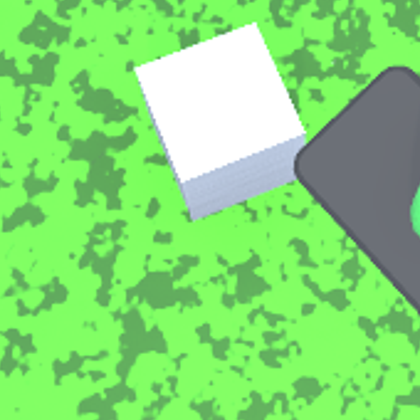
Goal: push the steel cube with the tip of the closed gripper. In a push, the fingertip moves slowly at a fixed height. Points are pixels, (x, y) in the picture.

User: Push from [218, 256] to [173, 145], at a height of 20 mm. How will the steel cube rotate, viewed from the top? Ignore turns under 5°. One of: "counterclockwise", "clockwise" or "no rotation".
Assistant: clockwise
